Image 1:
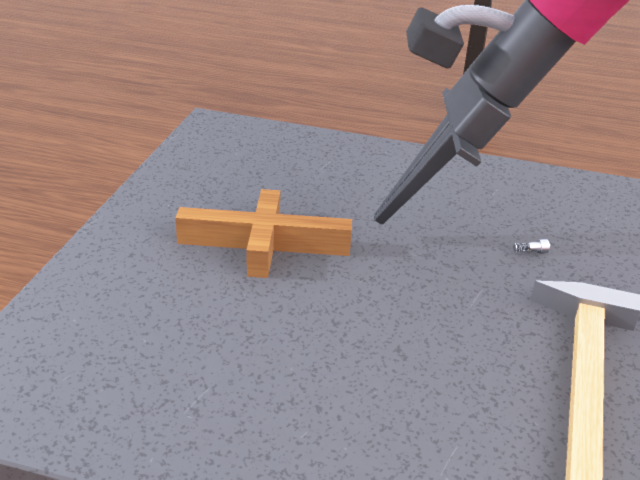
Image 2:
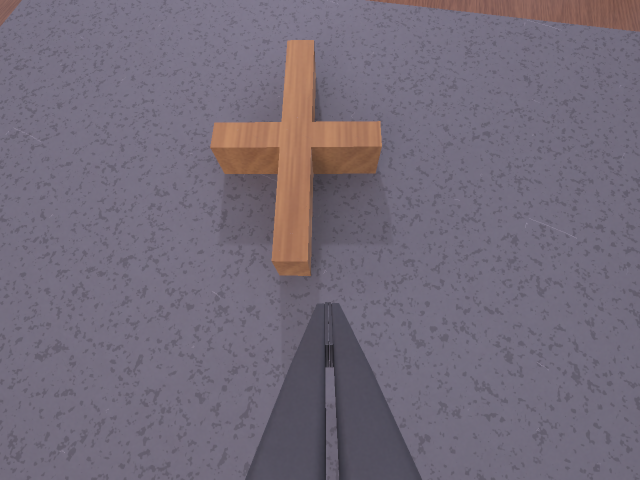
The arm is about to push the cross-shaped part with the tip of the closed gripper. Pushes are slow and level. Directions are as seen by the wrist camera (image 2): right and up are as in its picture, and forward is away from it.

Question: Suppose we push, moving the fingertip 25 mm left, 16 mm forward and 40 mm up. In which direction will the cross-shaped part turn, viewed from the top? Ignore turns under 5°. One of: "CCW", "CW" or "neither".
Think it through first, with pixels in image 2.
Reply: The push goes from [328, 310] to [280, 229].
In image 2, it goes mostly up.
The center of mass is at [298, 149]. Projected to the push's height, it's at [296, 140].
The push's line passes left of the center of mass.
Pushing up, left of the center of mass, turns it clockwise.
Answer: CW

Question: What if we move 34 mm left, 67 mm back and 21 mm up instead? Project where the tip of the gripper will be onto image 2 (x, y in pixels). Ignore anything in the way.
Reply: [210, 286]
